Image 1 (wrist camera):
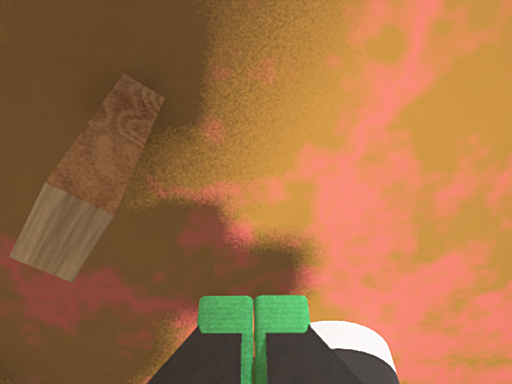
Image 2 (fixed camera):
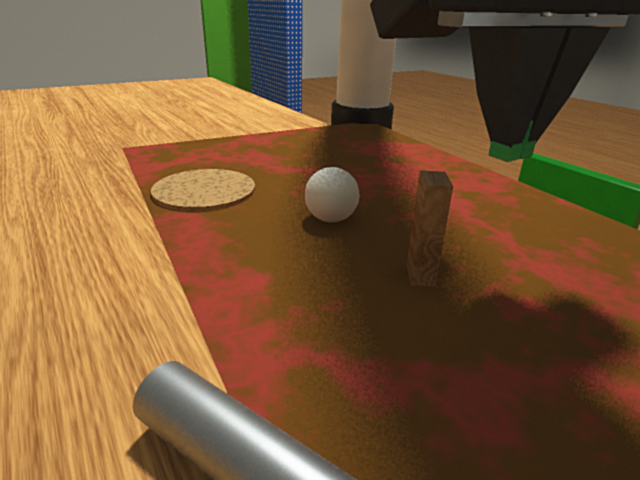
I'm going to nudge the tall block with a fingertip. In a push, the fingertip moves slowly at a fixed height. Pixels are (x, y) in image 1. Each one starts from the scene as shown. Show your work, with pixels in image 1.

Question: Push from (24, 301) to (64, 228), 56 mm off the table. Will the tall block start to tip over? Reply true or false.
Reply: Center of mass: (102, 161)
The push is 56 mm up, and the edge of the base is 12 mm past the center of mass.
Tipping takes table friction over about 0.2, and most tables have more.
Answer: true

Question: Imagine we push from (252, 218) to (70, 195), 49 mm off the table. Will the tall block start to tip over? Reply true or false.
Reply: Center of mass: (102, 161)
The push is 49 mm up, and the edge of the base is 8 mm past the center of mass.
Tipping takes table friction over about 0.2, and most tables have more.
Answer: true
